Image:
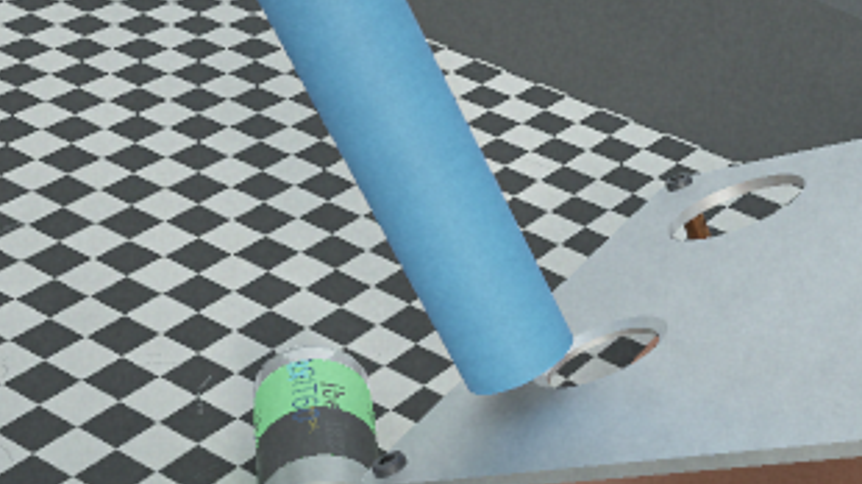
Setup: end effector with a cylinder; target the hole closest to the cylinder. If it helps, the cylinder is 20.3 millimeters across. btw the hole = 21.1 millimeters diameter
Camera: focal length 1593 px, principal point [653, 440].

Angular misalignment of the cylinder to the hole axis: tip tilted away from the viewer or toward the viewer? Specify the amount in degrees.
away, 2 deg
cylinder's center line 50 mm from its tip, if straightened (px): [398, 90]
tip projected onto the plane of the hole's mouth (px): [529, 381]
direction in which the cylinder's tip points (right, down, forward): [0.40, 0.81, 0.43]
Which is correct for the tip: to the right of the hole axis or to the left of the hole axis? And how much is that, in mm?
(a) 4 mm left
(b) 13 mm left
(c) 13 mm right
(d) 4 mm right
b
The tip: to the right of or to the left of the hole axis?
left
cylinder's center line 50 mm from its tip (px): [383, 99]
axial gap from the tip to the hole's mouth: 4 mm
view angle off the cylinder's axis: 69 deg
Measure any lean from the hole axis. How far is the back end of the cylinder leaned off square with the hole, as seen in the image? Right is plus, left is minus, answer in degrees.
-3°
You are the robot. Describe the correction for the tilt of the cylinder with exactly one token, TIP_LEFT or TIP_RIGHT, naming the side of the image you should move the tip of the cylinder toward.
TIP_LEFT
